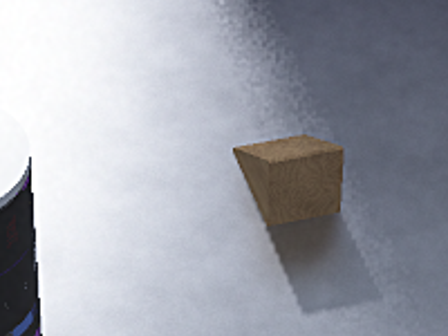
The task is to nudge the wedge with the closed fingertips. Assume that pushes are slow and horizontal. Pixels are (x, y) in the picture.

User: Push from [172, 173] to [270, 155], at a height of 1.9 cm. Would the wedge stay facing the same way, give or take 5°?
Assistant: No.
